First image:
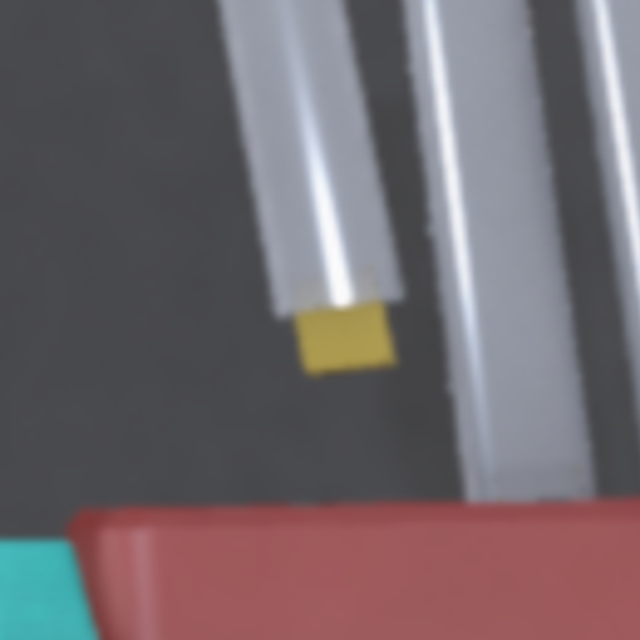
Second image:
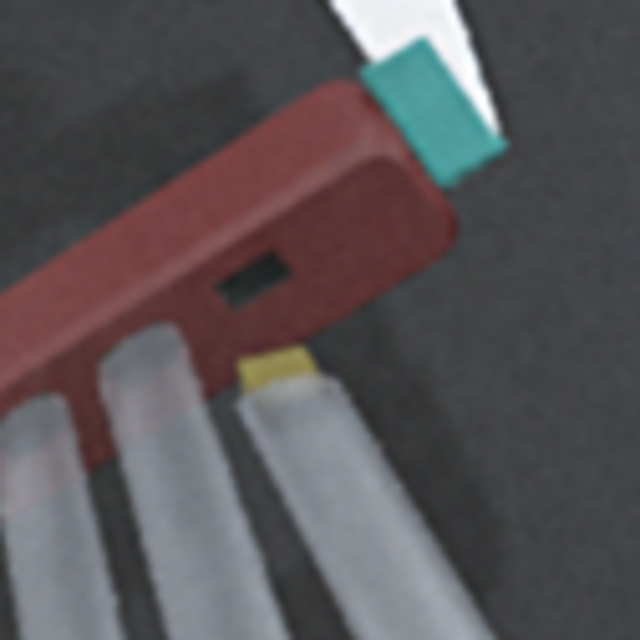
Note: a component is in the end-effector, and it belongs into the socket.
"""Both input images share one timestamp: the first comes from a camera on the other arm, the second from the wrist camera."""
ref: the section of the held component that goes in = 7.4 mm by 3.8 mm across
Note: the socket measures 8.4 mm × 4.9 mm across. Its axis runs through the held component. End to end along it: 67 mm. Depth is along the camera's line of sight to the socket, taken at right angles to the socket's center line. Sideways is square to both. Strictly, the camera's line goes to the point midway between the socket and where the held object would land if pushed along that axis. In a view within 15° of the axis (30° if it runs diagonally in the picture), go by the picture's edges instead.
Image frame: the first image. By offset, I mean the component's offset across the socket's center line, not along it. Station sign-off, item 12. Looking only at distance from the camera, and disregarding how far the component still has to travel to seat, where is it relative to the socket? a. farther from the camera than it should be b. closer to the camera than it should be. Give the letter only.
a
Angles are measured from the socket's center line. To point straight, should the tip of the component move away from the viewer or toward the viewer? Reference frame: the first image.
away
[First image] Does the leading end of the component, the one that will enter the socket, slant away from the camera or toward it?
toward
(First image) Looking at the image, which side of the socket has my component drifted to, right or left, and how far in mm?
Right, 1.7 mm
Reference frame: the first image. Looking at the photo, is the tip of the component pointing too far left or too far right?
It's pointing too far right.
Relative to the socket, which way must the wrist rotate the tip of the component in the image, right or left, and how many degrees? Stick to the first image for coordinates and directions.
Left, 5 degrees
